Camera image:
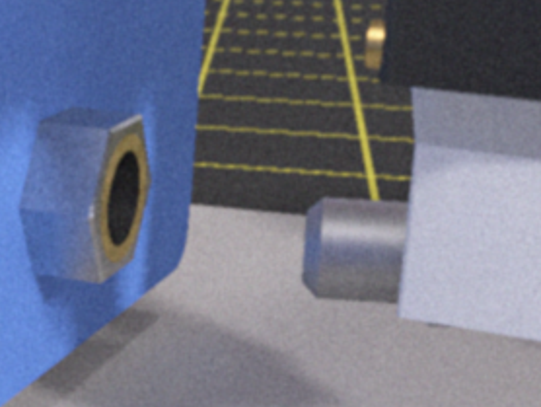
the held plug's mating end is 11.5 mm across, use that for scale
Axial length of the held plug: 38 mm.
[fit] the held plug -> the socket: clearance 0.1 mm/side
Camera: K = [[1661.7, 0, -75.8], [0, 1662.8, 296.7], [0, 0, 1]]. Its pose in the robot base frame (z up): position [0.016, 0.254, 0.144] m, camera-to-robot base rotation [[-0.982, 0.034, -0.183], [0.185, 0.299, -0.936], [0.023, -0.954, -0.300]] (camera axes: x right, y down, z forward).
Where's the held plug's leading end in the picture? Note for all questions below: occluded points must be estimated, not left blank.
(304, 247)
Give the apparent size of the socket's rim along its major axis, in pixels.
97
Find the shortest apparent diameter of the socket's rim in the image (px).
31
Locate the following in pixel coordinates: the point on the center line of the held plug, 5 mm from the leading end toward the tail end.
(349, 250)
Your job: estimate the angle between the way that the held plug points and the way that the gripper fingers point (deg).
88
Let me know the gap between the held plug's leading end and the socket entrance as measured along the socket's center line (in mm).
22.9
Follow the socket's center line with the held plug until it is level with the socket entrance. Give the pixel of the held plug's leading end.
(115, 220)
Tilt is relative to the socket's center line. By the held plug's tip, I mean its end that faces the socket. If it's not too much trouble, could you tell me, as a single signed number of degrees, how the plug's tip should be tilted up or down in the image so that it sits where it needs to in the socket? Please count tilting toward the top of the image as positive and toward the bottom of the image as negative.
+5°
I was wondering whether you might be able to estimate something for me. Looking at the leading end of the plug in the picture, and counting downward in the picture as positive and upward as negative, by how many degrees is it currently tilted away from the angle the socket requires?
+5°
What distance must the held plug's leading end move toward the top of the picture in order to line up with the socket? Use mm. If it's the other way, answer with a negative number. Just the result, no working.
2.8
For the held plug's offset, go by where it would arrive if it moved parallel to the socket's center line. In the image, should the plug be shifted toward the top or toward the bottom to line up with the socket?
Toward the top
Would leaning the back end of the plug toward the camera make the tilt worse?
No
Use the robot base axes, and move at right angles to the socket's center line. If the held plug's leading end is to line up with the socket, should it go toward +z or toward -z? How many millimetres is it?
2.2 mm +z
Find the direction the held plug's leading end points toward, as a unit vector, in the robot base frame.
[0.92, -0.40, -0.02]
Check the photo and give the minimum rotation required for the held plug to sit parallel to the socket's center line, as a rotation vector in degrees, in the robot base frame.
[-1, -1, -14]
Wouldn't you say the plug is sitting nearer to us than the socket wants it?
Yes
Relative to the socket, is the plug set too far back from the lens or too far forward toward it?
Too far forward toward the lens, 1.7 mm.
